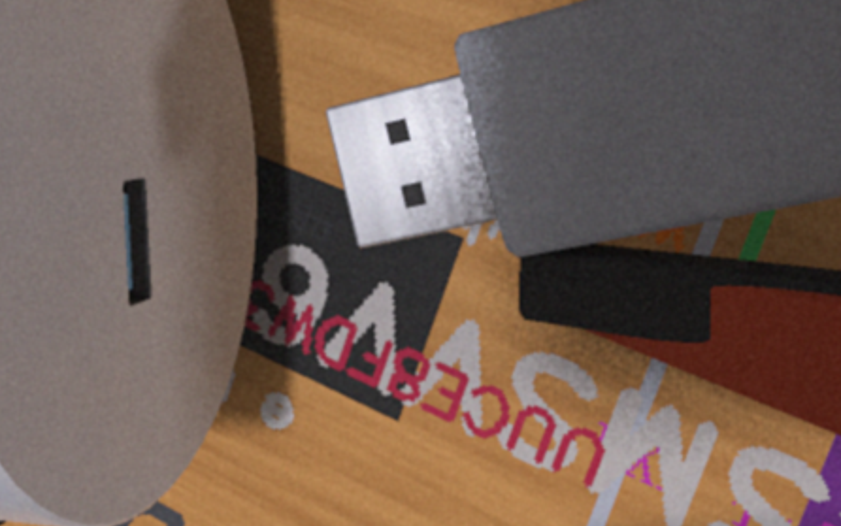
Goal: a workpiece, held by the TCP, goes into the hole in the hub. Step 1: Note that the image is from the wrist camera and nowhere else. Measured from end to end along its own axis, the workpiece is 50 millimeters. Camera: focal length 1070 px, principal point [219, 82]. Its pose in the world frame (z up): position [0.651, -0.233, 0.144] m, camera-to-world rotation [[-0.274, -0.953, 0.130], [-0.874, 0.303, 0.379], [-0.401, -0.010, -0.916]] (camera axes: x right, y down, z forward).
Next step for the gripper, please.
Tilt the workpiece's rear end 11 degrees down in the image, pivoting on its tip. Move the workpiece 6 mm down in the image and 8 mm farther from the camera. Then push it straight in.

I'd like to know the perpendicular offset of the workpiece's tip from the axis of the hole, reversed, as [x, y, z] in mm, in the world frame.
[-6.2, 1.6, -7.8]

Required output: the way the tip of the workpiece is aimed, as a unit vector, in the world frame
[0.06, 1.00, 0.00]

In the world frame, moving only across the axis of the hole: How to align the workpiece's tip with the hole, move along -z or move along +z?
-z

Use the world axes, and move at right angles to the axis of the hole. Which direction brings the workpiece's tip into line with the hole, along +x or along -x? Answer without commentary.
-x

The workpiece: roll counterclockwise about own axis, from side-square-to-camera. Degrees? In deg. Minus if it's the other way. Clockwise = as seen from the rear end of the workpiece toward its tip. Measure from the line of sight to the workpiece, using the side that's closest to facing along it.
0

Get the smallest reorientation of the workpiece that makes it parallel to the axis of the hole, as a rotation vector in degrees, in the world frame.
[0, 0, -11]
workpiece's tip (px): [348, 176]
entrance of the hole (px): [137, 240]
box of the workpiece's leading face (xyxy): [323, 108, 372, 248]
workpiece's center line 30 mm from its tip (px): [722, 90]
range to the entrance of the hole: 11.0 cm
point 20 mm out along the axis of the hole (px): [325, 240]
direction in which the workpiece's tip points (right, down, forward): [-0.89, 0.25, 0.38]
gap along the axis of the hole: 25 mm
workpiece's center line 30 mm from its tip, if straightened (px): [735, 165]
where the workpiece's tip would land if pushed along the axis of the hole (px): [95, 183]
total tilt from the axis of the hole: 11 degrees
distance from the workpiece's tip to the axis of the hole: 10 mm
